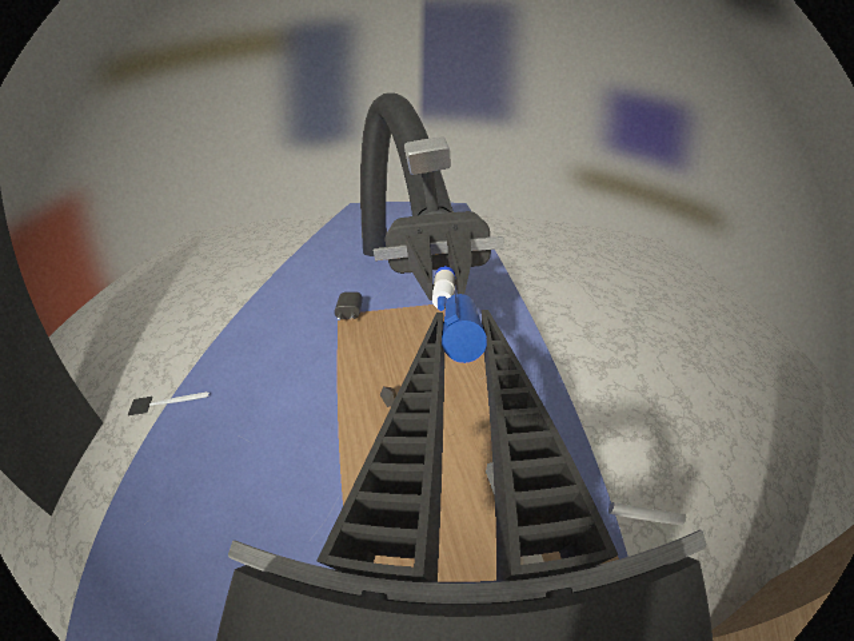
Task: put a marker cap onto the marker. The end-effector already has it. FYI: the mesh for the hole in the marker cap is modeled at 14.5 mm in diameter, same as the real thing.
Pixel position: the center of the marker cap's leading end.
(460, 308)
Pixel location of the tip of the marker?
(441, 307)
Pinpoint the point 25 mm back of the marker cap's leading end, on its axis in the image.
(461, 320)
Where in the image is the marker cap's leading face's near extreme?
(461, 294)
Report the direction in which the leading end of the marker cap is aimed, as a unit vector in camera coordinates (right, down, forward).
[0.08, -0.26, 0.96]
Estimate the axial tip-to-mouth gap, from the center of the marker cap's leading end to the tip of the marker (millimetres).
2.9
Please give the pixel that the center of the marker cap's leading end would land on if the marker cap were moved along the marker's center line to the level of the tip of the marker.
(460, 306)
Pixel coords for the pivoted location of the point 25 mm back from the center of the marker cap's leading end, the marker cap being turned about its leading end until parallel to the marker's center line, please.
(460, 332)
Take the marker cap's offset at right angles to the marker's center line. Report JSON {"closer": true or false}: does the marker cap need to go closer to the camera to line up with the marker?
{"closer": false}
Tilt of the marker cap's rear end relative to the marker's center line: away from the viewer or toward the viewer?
toward
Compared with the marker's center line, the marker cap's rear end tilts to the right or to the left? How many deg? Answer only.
1 degree right
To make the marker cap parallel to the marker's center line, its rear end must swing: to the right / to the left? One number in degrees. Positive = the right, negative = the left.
-1
